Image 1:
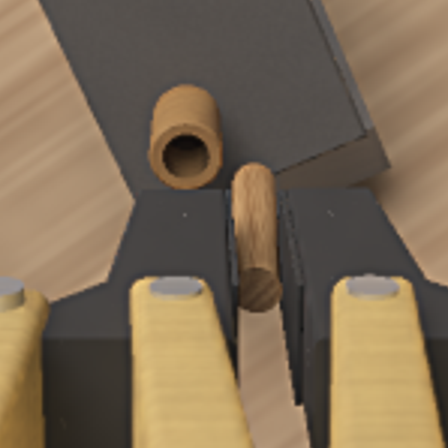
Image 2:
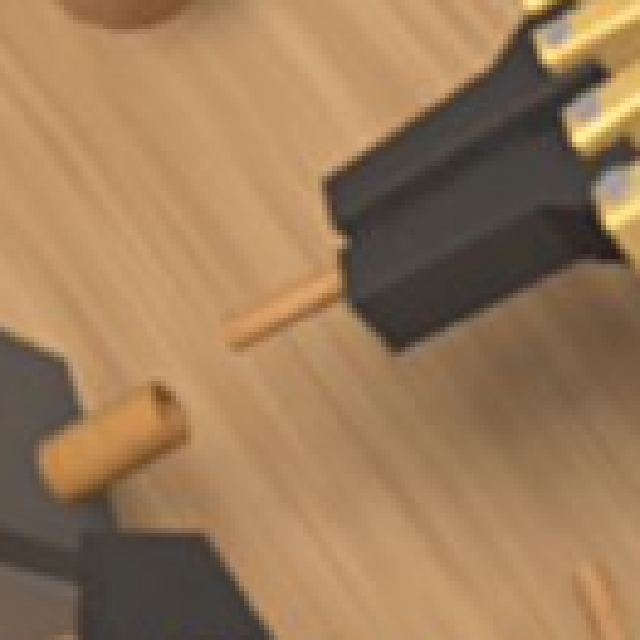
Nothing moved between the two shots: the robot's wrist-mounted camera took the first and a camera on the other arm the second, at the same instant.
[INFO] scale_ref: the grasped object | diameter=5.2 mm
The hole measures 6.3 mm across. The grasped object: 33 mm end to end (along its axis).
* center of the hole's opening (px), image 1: (186, 156)
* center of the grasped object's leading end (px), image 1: (254, 183)
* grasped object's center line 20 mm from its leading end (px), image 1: (255, 244)
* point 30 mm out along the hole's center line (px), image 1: (184, 234)
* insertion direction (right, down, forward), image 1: [0.00, -0.28, 0.96]
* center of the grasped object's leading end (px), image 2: (229, 334)
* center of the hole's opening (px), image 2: (171, 410)
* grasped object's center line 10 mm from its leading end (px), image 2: (291, 302)
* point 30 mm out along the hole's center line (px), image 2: (357, 306)
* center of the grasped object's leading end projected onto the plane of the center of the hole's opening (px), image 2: (168, 369)
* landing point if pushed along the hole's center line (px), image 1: (251, 159)
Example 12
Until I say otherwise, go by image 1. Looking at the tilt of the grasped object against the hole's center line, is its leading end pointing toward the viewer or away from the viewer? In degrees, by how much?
2° toward
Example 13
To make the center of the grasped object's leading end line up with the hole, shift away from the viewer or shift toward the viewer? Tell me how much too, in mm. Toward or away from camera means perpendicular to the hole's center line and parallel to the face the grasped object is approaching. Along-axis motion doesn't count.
0.8 mm toward
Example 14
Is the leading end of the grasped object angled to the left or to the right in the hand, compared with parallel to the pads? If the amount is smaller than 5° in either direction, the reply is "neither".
neither
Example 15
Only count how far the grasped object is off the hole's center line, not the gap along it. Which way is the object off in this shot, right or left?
It's off to the right.
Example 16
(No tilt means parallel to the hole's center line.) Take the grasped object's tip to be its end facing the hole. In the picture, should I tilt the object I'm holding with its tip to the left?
Yes
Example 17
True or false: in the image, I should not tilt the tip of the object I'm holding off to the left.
False
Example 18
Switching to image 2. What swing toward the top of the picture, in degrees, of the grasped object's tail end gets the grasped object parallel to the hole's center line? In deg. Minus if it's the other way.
3
